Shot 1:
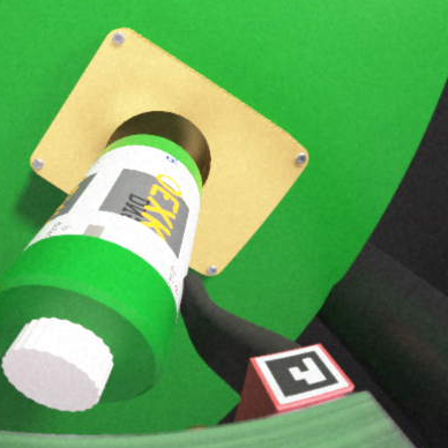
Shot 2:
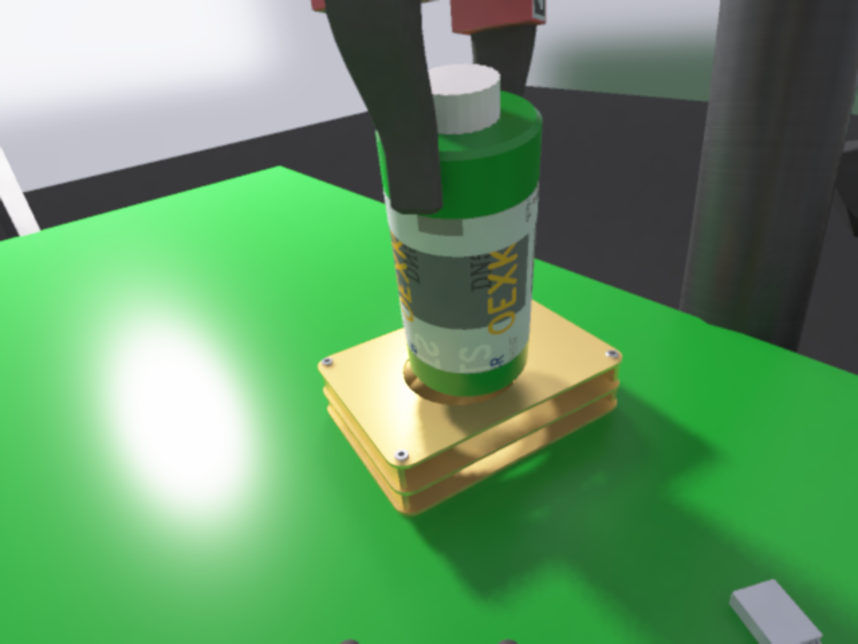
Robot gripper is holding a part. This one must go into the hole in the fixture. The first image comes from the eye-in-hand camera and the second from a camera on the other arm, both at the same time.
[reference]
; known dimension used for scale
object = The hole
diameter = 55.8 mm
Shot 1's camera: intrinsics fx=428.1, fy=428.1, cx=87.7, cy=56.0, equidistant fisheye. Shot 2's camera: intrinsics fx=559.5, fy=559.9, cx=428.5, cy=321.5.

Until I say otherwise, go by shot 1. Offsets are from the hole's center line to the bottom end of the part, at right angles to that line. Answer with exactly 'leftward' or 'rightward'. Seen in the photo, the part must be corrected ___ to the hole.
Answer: rightward
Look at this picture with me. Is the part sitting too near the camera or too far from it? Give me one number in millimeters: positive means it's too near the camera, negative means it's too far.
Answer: -6.9 mm
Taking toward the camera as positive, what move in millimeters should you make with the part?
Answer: 6.9 mm
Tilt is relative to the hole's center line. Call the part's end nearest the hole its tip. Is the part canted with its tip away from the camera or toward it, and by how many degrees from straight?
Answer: Tip toward the camera, 5°
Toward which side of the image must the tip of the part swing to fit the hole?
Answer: Left
